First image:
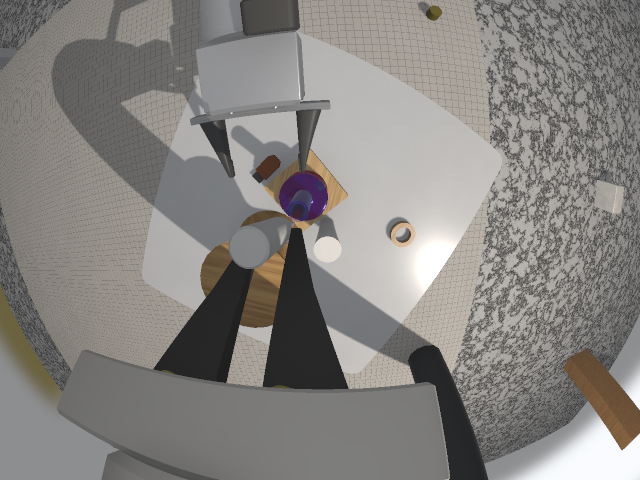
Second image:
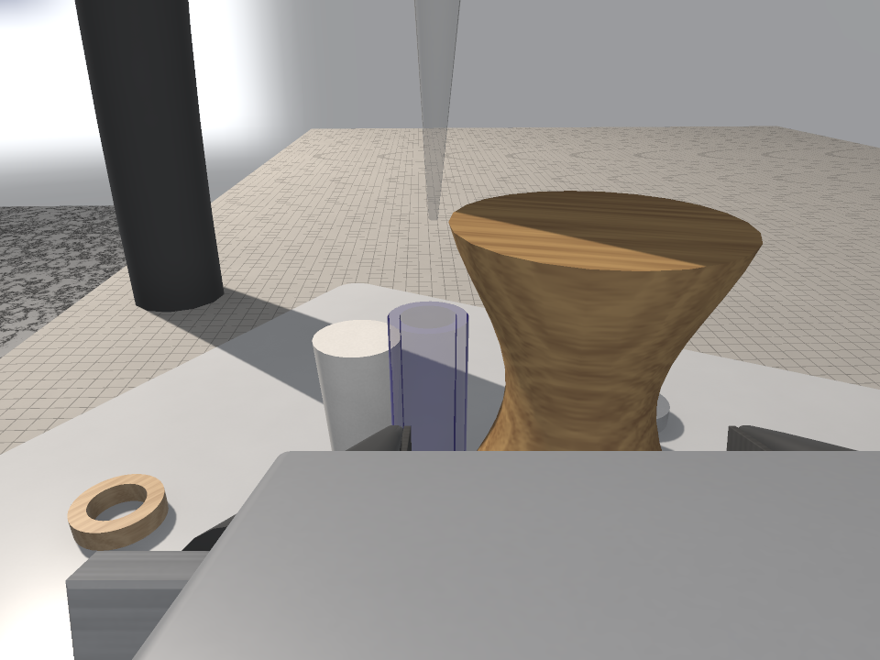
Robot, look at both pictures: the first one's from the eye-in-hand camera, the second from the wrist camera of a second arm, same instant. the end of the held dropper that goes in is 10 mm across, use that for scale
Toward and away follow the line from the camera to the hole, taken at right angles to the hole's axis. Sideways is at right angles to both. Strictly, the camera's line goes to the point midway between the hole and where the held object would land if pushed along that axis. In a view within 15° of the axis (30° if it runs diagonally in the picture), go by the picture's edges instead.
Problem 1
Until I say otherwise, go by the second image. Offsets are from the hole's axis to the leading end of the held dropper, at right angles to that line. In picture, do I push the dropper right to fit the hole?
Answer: No
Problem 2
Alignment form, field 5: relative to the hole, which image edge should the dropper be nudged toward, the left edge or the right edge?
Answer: Left edge
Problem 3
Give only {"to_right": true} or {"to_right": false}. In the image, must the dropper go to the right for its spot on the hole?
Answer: {"to_right": false}
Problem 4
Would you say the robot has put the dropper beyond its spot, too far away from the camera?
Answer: Yes
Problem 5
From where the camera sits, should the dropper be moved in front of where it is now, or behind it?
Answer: in front
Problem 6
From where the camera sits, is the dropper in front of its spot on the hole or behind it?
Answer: behind
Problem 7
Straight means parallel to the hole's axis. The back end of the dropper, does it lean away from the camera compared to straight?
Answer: No
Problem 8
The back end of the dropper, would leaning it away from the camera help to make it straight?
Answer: Yes
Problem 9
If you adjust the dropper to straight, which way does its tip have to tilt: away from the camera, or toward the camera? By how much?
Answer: Toward the camera, 12 degrees
